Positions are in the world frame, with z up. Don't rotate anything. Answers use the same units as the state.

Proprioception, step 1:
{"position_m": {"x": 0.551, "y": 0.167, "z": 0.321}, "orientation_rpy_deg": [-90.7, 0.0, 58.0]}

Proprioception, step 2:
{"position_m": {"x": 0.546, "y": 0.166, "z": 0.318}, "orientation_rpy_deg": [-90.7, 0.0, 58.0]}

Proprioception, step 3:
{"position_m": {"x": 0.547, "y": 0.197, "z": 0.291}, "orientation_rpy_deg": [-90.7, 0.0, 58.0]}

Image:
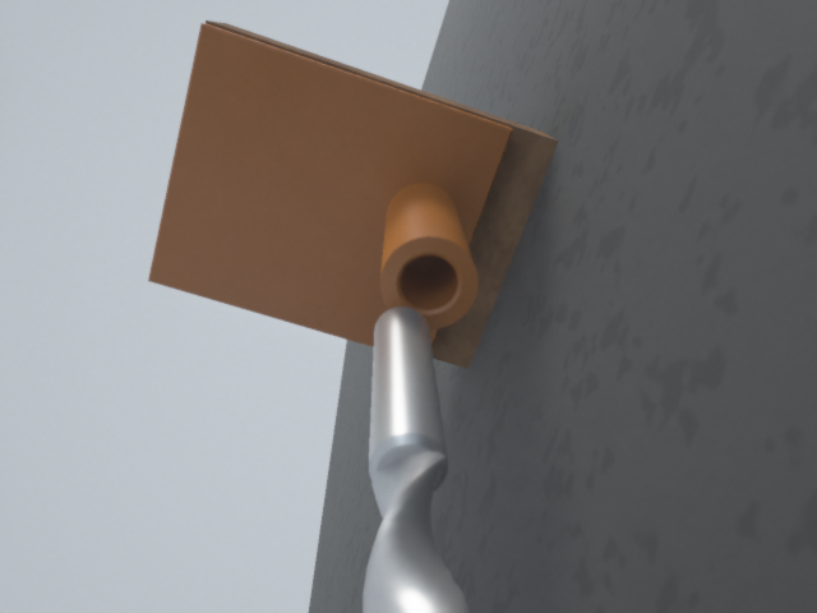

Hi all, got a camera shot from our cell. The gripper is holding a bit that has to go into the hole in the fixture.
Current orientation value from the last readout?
[-90.7, 0.0, 58.0]

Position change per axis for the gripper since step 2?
{"x": 0.001, "y": 0.031, "z": -0.027}
